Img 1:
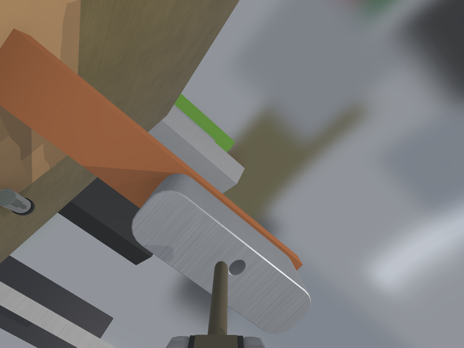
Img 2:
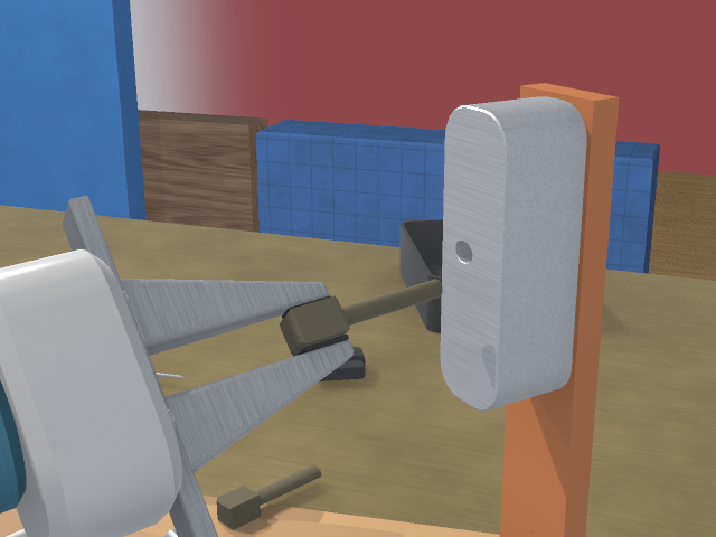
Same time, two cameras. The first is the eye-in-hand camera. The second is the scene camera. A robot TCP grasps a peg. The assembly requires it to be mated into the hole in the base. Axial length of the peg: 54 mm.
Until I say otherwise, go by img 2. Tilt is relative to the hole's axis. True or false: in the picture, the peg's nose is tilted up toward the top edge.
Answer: True

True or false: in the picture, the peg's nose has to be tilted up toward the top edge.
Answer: False

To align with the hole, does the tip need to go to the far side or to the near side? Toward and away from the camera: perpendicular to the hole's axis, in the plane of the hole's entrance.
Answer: Near side

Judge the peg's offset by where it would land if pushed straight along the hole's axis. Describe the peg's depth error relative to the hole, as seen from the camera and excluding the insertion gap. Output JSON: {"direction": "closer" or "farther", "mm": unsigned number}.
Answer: {"direction": "farther", "mm": 4}

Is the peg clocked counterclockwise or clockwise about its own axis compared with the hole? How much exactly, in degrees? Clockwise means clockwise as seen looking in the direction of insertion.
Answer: Counterclockwise, 40.8°

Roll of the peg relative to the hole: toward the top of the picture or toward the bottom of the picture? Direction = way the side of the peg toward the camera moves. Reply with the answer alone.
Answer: Up

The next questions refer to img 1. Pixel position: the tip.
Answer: x=221, y=269

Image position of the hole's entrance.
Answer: x=237, y=267

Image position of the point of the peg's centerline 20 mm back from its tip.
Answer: x=219, y=303

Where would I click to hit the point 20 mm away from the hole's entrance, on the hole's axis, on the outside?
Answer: x=241, y=298

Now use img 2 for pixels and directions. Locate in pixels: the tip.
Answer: x=436, y=288

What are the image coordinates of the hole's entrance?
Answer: x=463, y=252

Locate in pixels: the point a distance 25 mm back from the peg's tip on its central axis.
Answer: x=371, y=308

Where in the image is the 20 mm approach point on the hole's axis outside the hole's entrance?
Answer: x=412, y=262

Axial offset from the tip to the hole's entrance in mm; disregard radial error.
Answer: 11 mm

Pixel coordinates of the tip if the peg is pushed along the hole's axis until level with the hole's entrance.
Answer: x=462, y=282

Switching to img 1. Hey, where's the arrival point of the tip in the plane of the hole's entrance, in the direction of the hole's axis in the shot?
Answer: x=220, y=255
